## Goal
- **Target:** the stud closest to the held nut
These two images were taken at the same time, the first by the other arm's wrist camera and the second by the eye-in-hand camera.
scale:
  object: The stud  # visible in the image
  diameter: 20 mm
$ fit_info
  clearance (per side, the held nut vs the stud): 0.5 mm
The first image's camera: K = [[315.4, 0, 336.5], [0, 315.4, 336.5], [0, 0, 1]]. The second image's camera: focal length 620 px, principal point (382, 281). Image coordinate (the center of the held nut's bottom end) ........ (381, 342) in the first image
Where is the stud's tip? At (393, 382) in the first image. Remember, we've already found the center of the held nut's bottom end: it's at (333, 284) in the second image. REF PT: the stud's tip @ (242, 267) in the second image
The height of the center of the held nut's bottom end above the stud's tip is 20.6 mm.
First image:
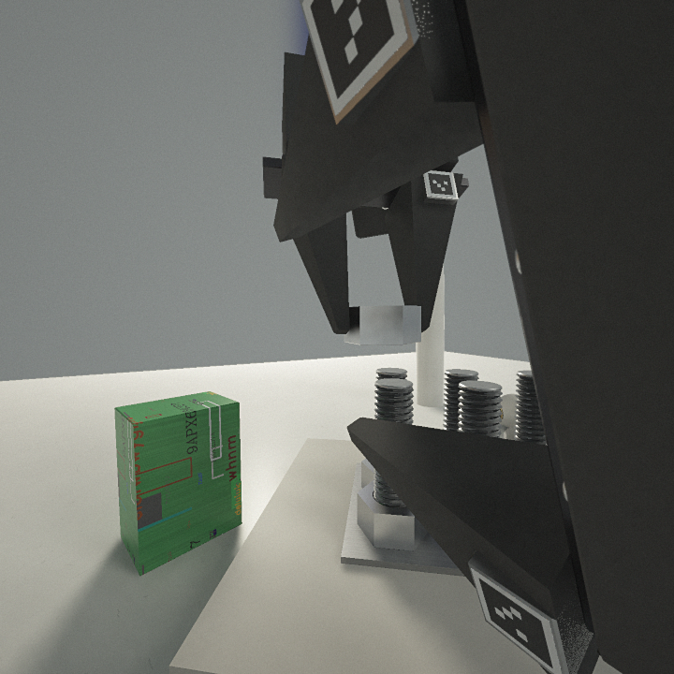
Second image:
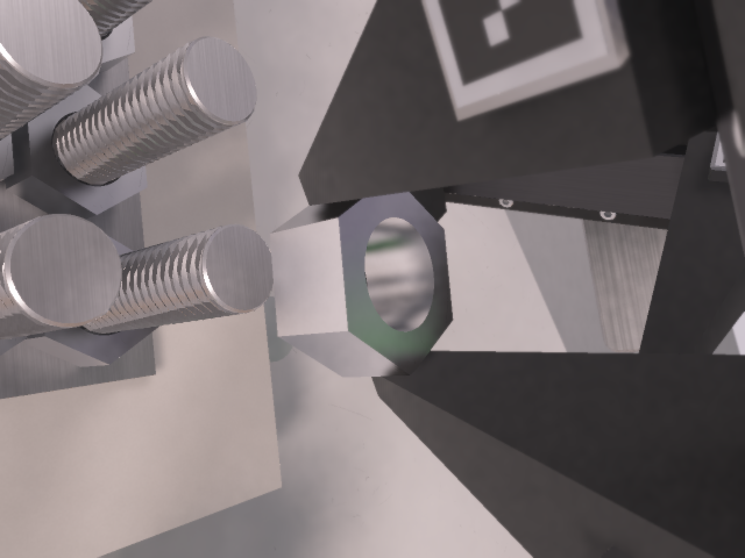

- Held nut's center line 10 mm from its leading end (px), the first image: (381, 321)
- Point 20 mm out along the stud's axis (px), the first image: (394, 342)
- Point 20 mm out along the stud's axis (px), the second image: (307, 254)
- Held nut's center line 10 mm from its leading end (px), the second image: (372, 278)
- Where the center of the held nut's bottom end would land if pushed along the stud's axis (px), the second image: (265, 295)
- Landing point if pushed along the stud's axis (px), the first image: (381, 384)
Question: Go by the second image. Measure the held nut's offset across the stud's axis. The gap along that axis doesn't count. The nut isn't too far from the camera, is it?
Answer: Yes, it is.
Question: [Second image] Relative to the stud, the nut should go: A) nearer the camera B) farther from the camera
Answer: A
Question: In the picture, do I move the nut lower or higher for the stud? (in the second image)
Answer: Move it higher in the picture.
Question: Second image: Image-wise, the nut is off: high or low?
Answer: Low
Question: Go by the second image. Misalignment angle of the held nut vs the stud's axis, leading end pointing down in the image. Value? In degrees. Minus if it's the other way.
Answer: -1
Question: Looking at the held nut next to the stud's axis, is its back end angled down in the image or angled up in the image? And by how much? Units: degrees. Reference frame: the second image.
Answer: Down, 1°
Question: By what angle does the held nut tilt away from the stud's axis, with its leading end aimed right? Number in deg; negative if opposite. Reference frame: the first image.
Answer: 1
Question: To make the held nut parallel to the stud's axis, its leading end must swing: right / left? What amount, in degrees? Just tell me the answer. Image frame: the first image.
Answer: Left, 1°
